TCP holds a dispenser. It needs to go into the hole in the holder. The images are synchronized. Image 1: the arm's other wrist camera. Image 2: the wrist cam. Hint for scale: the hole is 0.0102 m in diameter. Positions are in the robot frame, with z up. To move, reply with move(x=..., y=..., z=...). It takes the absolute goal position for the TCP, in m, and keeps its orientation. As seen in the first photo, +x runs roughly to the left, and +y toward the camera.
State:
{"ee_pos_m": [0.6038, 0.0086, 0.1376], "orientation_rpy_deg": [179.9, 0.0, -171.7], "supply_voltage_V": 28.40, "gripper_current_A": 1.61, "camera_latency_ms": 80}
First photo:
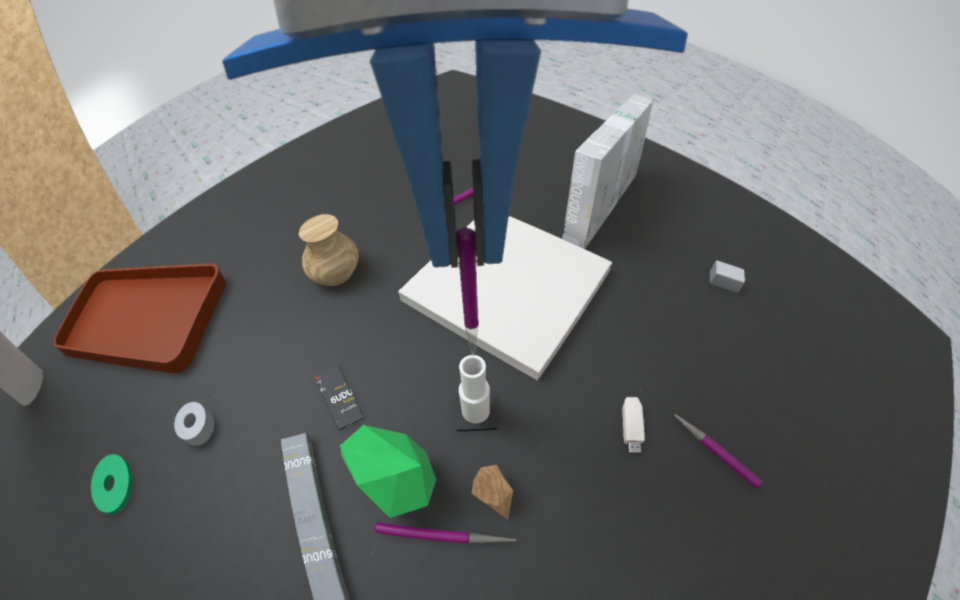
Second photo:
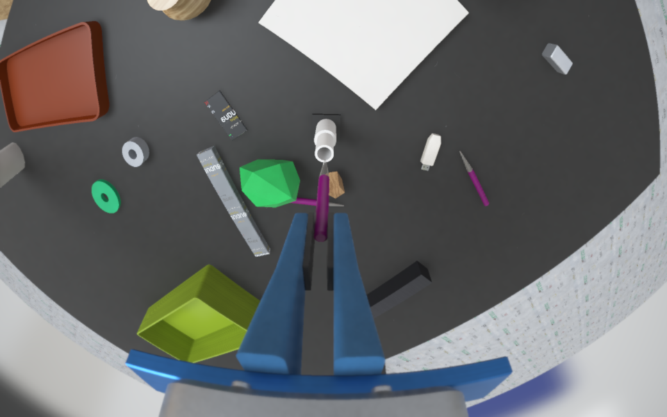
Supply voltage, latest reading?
28.40 V
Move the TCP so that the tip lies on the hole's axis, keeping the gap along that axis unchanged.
move(x=0.6047, y=0.0088, z=0.1376)
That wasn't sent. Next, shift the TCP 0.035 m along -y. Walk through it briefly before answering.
Now at [0.6038, 0.0086, 0.1376]
Move by [0.0000, -0.0350, 0.0000]
x: 0.6038 + 0.0000 = 0.6038
y: 0.0086 - 0.0350 = -0.0264
z: 0.1376 + 0.0000 = 0.1376
=> move(x=0.6038, y=-0.0264, z=0.1376)
